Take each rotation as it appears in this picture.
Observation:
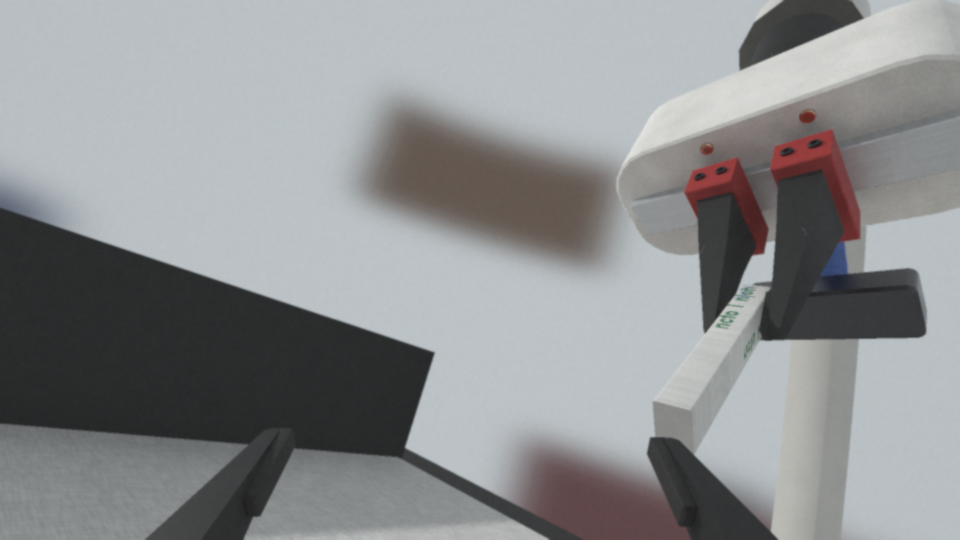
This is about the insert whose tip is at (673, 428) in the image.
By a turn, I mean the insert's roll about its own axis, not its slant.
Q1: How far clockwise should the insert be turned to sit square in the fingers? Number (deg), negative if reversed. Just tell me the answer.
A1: -14
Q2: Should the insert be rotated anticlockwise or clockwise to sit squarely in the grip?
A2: anticlockwise
